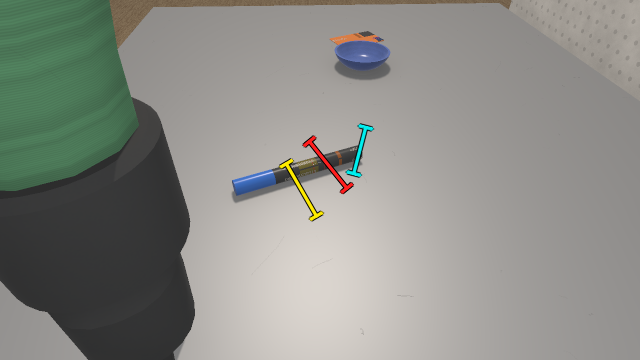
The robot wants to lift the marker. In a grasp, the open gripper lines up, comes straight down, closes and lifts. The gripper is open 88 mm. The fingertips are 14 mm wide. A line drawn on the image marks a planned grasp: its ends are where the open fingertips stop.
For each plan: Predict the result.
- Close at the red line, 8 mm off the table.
It's held firmly, and lifts cleanly.
